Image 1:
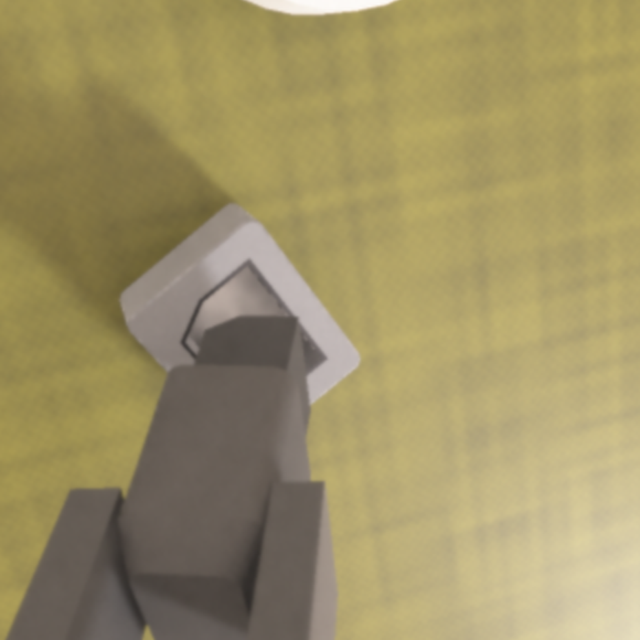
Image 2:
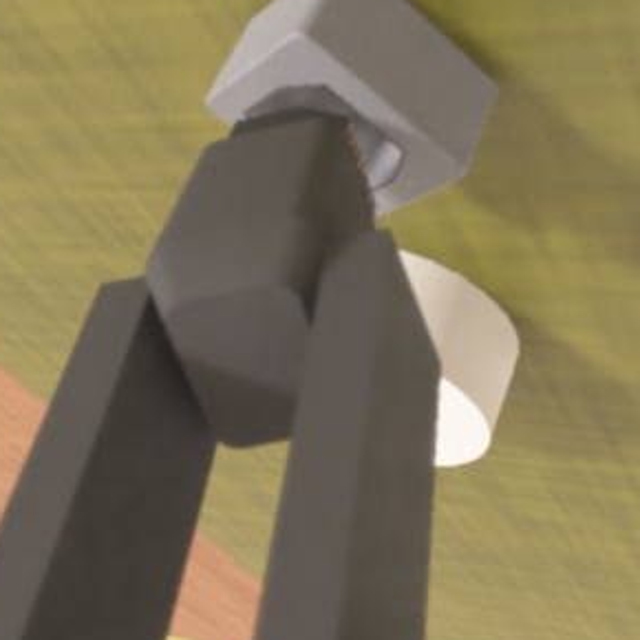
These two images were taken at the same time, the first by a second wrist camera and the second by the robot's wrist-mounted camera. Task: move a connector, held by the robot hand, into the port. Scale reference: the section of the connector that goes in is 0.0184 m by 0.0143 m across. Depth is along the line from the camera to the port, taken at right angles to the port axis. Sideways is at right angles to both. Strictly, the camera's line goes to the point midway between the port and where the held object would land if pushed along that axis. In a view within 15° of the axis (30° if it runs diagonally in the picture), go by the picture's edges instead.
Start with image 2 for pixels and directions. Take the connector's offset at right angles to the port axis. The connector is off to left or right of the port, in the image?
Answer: Left
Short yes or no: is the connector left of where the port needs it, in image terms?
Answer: Yes
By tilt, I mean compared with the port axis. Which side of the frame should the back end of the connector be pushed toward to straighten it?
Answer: Left
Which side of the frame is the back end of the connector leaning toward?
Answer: Right
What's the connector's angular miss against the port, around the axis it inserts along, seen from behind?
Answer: 30 degrees clockwise
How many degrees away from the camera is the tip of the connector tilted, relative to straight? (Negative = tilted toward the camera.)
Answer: 32°
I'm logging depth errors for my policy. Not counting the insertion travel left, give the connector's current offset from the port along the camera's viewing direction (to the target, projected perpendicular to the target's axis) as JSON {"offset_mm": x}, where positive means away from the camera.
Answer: {"offset_mm": -1}
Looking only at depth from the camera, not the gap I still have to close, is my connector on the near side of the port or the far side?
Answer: It's on the near side.
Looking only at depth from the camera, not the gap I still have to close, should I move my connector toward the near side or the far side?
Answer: Toward the far side.
